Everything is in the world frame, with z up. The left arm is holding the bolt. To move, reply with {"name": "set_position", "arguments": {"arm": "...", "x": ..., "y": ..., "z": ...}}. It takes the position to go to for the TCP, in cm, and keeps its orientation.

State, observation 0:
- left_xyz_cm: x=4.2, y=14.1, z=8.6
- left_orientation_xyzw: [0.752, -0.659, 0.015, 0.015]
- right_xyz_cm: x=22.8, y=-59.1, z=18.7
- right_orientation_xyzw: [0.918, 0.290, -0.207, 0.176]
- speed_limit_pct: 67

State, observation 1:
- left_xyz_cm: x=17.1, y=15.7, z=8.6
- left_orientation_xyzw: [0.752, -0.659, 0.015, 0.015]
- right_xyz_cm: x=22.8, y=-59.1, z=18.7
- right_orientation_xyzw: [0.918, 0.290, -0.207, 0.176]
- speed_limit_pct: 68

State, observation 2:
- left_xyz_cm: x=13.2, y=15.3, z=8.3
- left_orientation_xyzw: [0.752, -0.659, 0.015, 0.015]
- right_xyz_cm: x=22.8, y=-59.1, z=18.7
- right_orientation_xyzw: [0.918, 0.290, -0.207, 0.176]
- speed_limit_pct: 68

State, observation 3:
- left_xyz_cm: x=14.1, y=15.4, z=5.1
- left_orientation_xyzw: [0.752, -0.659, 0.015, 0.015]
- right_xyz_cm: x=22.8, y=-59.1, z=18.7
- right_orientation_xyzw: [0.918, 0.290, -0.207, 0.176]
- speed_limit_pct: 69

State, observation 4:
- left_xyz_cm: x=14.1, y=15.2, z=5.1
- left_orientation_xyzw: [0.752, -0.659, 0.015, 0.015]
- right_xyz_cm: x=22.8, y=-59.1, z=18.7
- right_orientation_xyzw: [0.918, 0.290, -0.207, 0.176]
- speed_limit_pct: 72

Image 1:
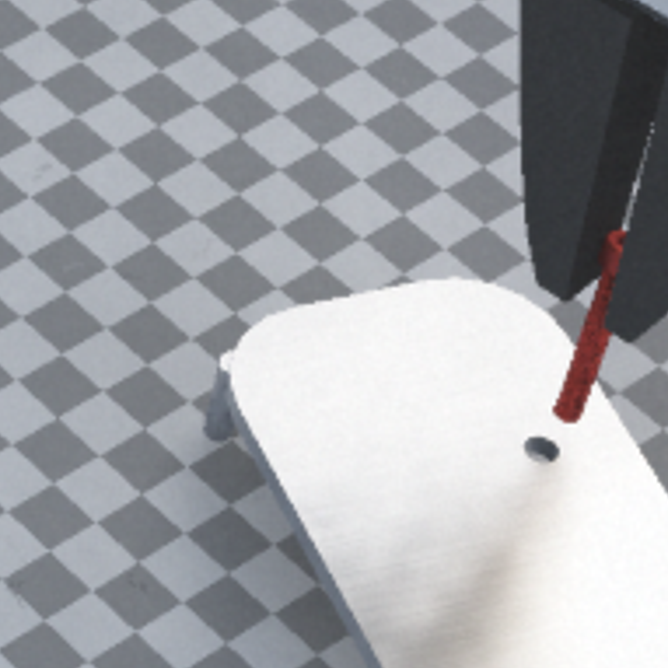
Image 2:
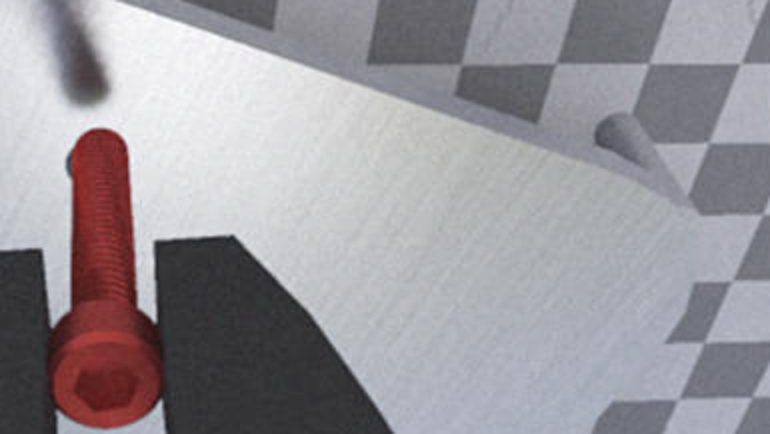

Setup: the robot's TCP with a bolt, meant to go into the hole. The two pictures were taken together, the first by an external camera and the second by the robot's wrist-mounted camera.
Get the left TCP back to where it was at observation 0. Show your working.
Now at x=14.1, y=15.2, z=5.1
Move by x=-9.9, y=-1.1, z=3.5
x: 14.1 - 9.9 = 4.2
y: 15.2 - 1.1 = 14.1
z: 5.1 + 3.5 = 8.6
=> {"name": "set_position", "arguments": {"arm": "left", "x": 4.2, "y": 14.1, "z": 8.6}}
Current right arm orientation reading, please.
[0.918, 0.290, -0.207, 0.176]
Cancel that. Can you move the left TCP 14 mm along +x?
{"name": "set_position", "arguments": {"arm": "left", "x": 15.5, "y": 15.2, "z": 5.1}}
